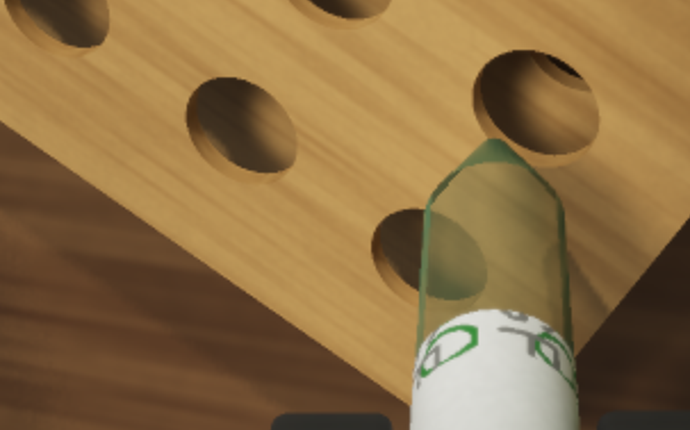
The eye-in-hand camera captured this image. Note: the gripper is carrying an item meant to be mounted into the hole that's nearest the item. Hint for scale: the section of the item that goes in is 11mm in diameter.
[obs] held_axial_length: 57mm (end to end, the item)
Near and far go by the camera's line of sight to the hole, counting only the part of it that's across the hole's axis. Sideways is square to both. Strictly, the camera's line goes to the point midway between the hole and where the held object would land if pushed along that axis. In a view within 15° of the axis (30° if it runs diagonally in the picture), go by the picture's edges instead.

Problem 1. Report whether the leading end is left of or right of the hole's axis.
Left

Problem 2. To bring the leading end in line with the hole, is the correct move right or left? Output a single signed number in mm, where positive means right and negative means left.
0.9

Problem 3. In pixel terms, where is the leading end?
(494, 152)

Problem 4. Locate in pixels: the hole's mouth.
(535, 109)

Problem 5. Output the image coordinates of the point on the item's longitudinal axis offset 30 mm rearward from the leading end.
(494, 396)

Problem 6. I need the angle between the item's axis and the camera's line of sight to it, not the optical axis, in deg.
33 degrees

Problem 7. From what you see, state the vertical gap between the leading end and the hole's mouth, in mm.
7.8 mm

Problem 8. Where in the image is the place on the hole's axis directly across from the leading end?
(504, 155)

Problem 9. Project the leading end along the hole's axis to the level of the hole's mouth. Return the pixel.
(525, 106)

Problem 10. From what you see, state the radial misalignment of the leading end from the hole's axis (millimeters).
0.9 mm
